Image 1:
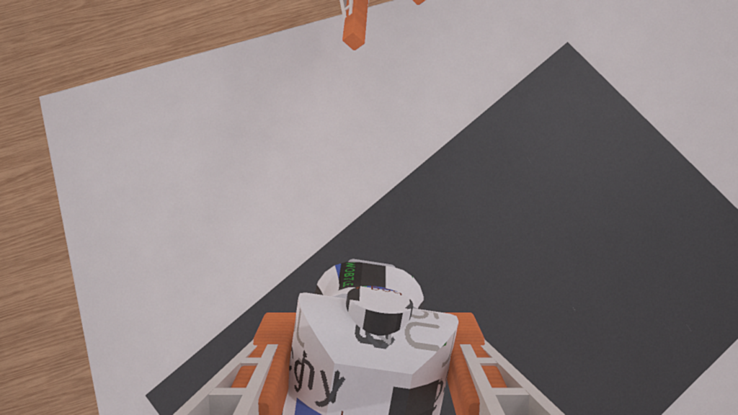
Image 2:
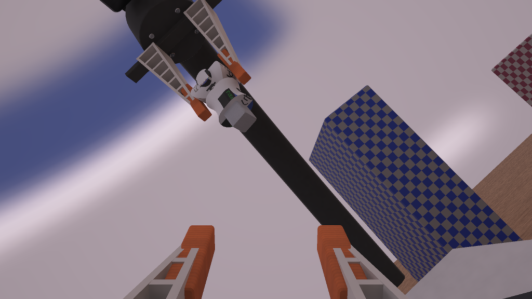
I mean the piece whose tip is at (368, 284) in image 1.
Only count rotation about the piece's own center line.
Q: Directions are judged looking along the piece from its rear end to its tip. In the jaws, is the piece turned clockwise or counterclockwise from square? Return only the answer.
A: clockwise
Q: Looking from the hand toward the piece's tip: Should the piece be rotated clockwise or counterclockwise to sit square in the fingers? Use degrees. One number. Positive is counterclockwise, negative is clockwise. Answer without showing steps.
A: 9
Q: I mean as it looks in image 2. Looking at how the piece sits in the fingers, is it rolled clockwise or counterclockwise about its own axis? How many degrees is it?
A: counterclockwise, 9°
